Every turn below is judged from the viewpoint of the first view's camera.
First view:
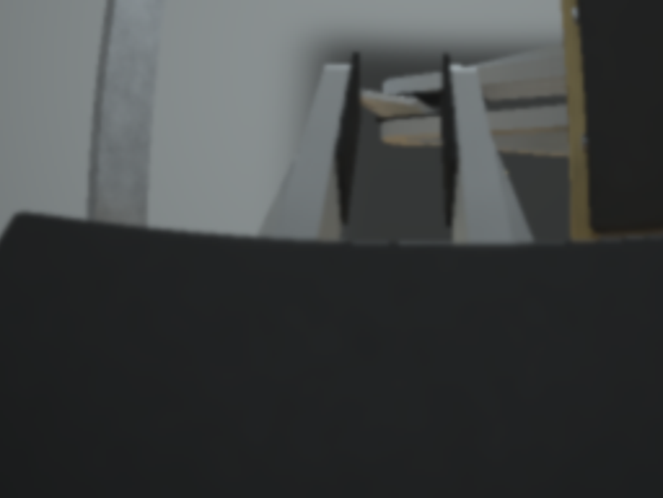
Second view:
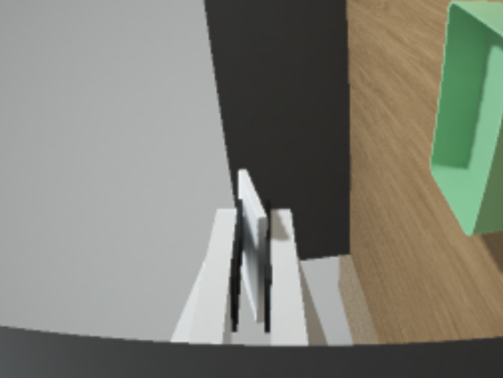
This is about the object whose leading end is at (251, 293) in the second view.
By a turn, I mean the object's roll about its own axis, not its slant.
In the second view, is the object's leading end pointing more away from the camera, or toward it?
away
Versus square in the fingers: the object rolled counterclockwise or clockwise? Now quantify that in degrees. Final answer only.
clockwise, 13°
